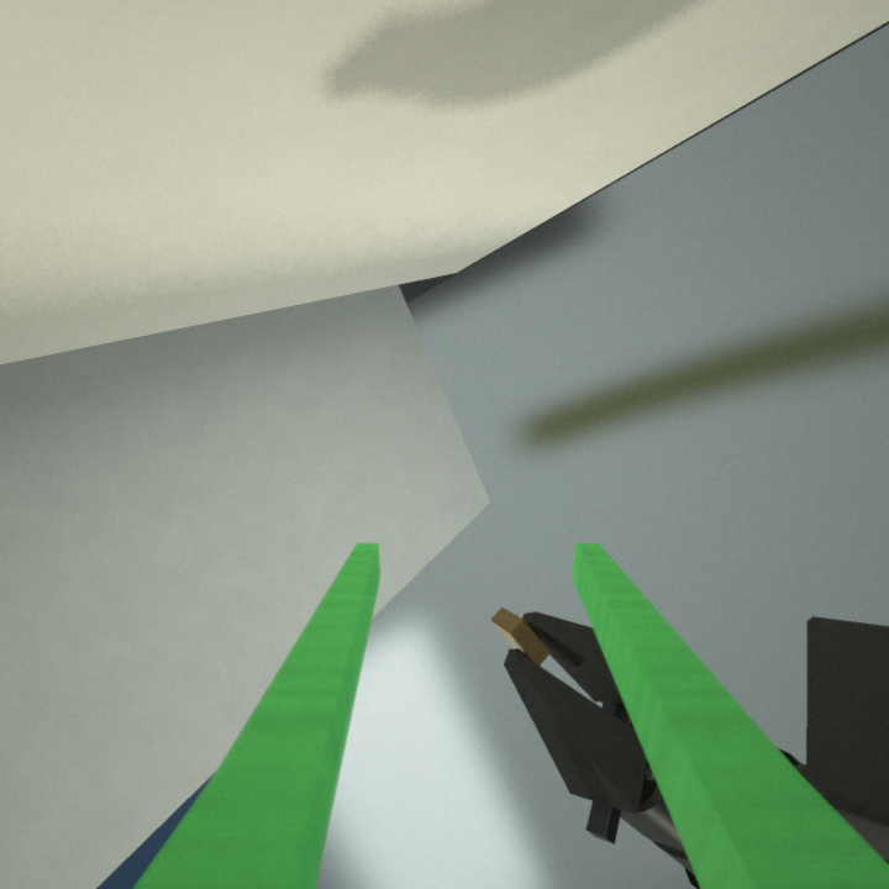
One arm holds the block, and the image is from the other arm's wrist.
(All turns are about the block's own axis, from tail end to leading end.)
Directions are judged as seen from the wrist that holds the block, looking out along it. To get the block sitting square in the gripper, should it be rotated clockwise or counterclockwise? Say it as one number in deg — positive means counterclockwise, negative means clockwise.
-22
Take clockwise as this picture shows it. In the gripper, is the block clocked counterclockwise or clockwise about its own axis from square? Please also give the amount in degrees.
clockwise, 22°
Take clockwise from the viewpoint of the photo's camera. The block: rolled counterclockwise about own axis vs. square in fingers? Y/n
no
